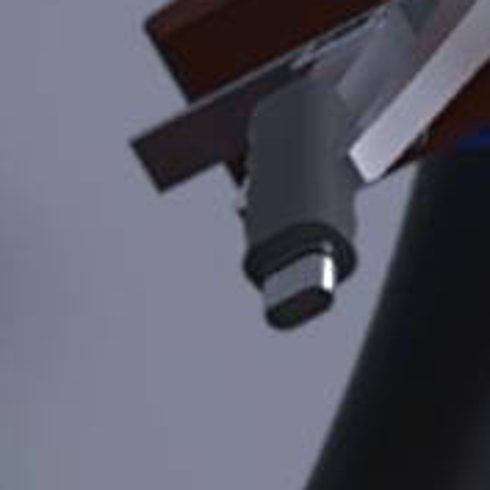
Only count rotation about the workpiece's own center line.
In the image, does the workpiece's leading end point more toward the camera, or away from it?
Toward

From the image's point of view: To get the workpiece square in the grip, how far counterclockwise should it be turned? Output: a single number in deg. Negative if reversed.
-3

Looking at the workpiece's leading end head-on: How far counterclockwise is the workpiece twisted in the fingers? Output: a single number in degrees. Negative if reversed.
+3

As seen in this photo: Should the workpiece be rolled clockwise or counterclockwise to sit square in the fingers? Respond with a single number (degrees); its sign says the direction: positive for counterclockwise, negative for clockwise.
-3
